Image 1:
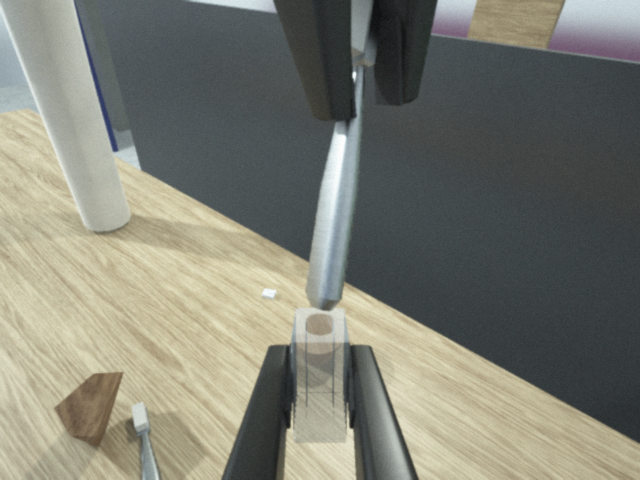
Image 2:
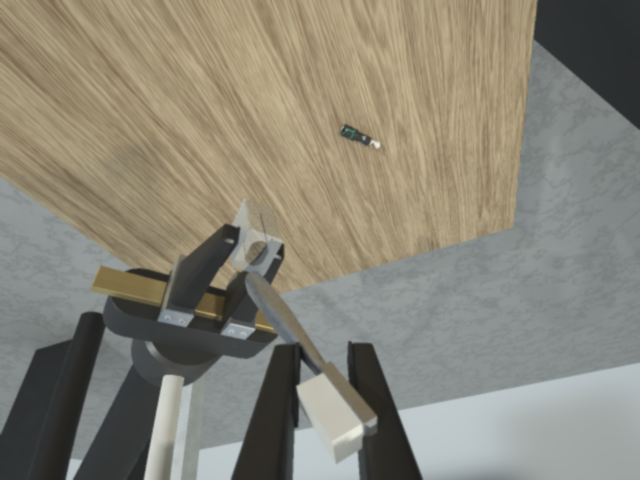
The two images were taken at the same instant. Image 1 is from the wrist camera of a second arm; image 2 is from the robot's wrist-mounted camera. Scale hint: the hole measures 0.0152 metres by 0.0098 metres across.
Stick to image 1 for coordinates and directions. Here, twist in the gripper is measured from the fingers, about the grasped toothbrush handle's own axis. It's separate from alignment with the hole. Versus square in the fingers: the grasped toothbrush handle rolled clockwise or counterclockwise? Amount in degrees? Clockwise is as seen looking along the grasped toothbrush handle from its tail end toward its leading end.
Counterclockwise, 6 degrees

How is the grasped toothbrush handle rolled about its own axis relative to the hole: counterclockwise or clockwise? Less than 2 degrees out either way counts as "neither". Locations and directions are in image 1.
Counterclockwise

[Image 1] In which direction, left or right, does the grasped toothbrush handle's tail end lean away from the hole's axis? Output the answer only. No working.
Right

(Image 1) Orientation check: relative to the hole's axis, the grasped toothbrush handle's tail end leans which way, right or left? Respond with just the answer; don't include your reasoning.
Right

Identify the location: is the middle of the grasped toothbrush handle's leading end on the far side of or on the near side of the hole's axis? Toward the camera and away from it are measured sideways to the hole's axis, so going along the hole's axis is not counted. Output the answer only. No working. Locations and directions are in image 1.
Near side

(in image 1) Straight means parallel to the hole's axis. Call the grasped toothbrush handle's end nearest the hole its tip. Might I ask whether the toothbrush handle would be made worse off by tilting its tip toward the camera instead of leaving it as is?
Yes

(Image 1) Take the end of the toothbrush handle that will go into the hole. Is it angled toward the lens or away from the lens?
Toward the lens

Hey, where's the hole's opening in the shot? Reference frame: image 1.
[320, 323]

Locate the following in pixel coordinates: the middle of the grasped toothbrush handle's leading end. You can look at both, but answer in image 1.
[321, 307]

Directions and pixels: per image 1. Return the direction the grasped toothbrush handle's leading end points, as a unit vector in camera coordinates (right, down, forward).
[-0.15, 0.99, 0.01]

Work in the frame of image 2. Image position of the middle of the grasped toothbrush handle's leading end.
[251, 280]

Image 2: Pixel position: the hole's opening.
[257, 253]

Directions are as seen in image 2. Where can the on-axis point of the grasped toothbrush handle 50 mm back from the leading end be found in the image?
[294, 335]

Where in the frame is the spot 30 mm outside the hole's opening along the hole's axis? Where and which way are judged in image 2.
[263, 289]

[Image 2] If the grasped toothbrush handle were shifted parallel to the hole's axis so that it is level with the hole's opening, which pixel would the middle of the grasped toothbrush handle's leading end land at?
[250, 268]

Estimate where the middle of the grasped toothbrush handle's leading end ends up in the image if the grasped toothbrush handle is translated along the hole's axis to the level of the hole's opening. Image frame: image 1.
[321, 338]

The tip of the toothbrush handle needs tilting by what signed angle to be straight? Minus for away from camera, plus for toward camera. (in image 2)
+8°

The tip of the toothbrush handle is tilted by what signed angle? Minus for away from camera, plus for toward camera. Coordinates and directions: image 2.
-8°

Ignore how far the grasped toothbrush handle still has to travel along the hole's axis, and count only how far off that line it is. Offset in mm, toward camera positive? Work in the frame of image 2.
-8 mm

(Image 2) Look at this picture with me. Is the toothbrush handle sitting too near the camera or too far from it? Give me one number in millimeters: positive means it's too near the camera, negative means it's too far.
-8 mm
